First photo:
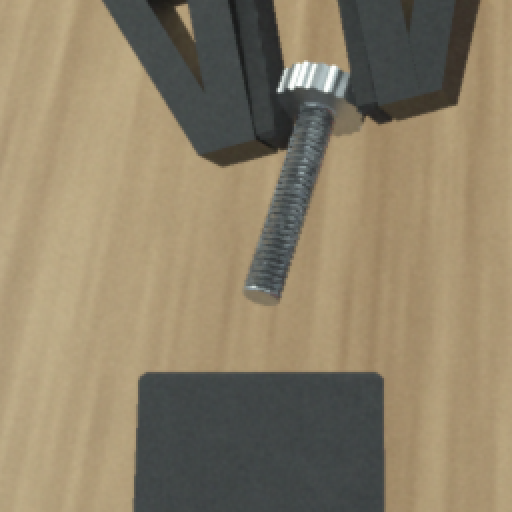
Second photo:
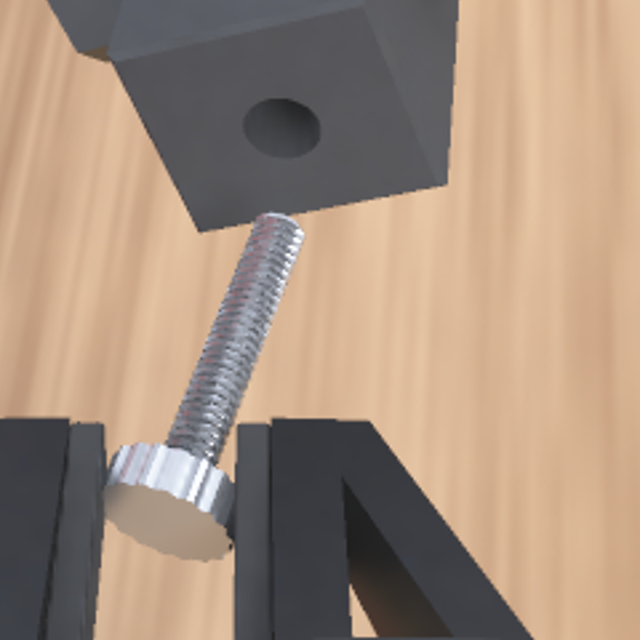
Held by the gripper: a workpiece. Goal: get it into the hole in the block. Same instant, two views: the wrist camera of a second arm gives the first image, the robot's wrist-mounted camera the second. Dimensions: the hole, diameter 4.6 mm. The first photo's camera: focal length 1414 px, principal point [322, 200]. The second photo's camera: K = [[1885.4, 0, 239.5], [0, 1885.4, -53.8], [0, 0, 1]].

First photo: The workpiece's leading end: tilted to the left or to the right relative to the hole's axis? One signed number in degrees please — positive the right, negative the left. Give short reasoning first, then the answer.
Leading end at [260, 297]
10 mm back along its center line: [297, 179]
If it were straight, that would be at [262, 168]
The difference has a component of 35.6 px to the right
At about 13.29 px/mm, that's 35.6 / 13.29 = 2.7 mm
Its back end leans asin(2.7 / 10) = 16° that way, so its leading end points to the left
So: -16
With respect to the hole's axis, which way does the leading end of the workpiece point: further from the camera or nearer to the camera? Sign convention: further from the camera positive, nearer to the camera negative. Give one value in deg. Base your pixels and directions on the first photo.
-6
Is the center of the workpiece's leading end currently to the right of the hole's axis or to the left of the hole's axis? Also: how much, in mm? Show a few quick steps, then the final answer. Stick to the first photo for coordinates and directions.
Leading end at [260, 297], hole at [263, 393]
Gap along the axis ≈ 7.2 mm
Pushed straight in, it lands at [259, 396]
Its miss has a component of 4.4 px to the left
Scale that way ≈ 14.17 px/mm
Offset = 4.4 / 14.17 = 0.3 mm
So: 0.3 mm left
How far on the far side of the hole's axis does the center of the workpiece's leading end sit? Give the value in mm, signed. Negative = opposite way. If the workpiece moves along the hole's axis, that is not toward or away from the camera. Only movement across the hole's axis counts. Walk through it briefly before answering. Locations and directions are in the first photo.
The first photo: leading end at [260, 297], hole at [263, 393]
The second photo: leading end at [280, 228], hole at [282, 128]
Let g be the gap along the axis, d the offset away from the first photo's camera, and s the offset to the right in the first photo
s ≈ -0.3 mm
In the first photo it looks 6.9 mm out along the axis: 0.98 g - 0.19 d = 6.9
In the second photo it looks 5.4 mm out along the axis: 0.65 g + 0.65 d + 0.38 s = 5.4
Solving: g = 7.3 mm, d = 1.2 mm
So: 1.2
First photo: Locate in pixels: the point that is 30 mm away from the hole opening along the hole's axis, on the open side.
[268, 7]
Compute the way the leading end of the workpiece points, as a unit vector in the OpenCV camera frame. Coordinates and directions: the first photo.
[-0.26, 0.87, -0.42]
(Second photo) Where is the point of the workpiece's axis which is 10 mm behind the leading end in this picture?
[220, 380]
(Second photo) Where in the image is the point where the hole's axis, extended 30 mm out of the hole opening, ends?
[206, 558]
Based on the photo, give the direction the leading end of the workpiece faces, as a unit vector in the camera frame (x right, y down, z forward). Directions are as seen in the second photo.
[0.33, -0.70, 0.64]
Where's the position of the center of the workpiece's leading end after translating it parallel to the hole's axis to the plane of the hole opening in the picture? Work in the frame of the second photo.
[294, 142]
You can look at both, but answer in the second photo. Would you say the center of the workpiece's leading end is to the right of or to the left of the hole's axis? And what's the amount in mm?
0.9 mm right
